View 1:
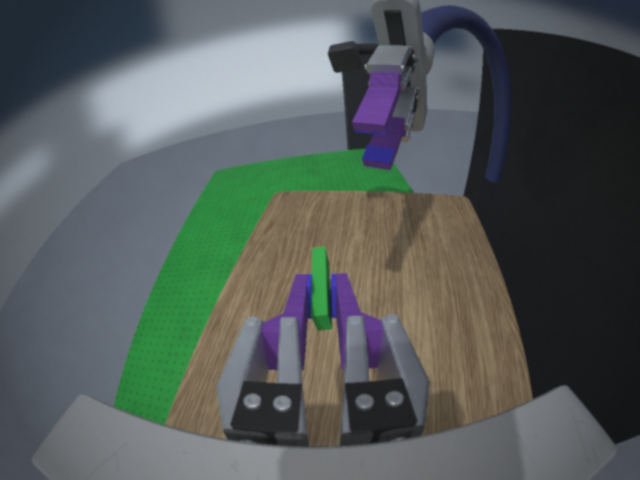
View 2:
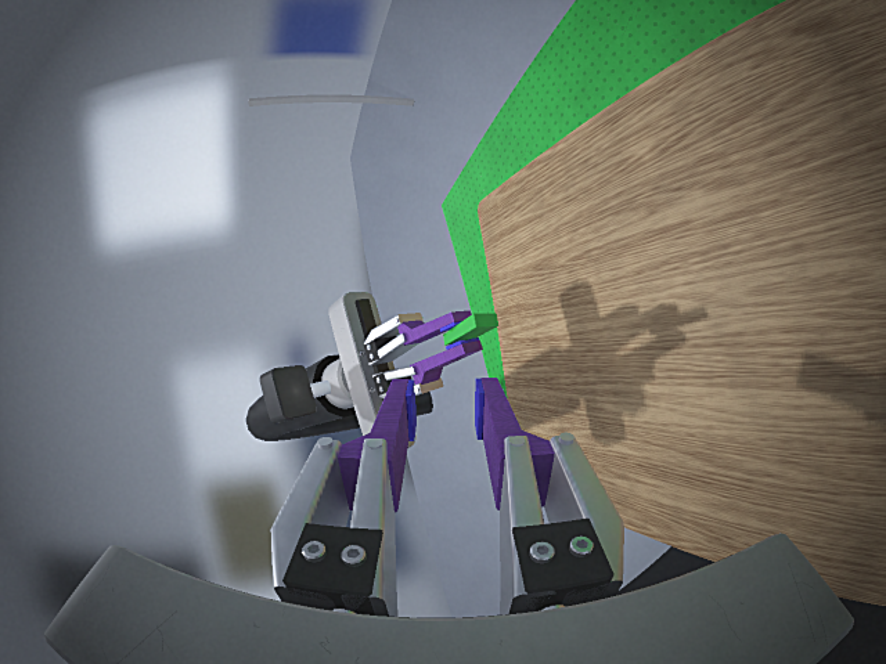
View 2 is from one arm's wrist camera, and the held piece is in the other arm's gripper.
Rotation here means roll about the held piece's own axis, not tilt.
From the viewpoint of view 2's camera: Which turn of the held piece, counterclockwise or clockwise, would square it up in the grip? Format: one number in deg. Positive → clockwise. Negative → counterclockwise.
-10
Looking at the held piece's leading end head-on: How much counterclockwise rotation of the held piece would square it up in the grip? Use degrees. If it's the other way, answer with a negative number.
10
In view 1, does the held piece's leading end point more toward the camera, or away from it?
away
